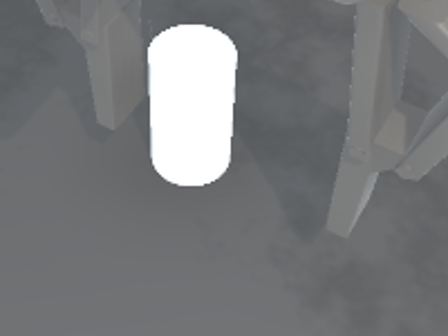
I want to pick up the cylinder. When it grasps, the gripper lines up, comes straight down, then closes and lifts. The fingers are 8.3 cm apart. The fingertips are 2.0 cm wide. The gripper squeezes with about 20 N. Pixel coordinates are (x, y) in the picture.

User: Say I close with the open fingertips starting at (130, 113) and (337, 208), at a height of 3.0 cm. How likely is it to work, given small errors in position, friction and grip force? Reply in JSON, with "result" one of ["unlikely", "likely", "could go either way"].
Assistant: {"result": "unlikely"}
